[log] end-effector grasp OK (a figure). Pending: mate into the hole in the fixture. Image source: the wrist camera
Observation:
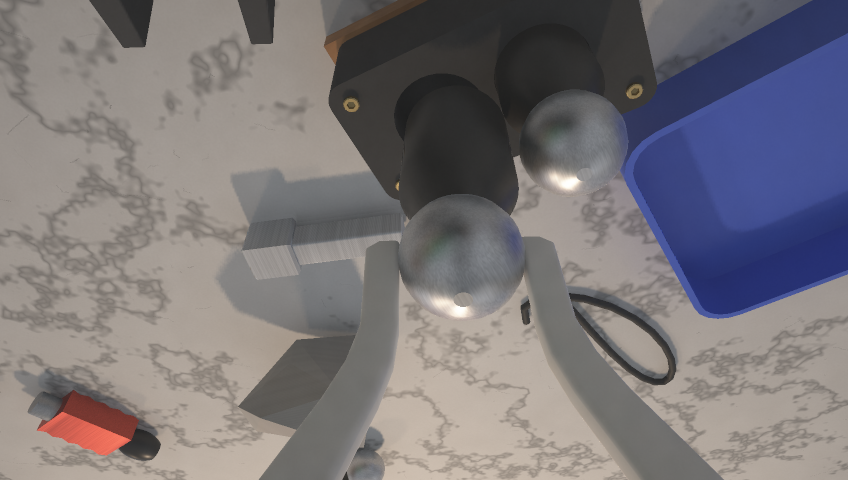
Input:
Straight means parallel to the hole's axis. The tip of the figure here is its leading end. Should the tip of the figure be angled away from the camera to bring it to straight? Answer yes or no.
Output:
no
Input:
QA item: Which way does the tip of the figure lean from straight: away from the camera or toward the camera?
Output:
The tip leans 6° away from the camera.
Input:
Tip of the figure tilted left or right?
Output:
Right
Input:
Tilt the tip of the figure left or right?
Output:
Left
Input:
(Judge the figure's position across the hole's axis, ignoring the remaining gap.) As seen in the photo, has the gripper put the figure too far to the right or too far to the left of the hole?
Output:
It has put it too far to the right.
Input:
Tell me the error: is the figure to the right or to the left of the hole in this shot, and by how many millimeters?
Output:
To the right, 3 millimeters
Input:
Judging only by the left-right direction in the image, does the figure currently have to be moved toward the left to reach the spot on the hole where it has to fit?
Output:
Yes
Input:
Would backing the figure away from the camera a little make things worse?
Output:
No
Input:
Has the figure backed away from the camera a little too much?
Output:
No
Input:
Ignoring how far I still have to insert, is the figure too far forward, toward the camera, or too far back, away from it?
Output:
It's too far forward.
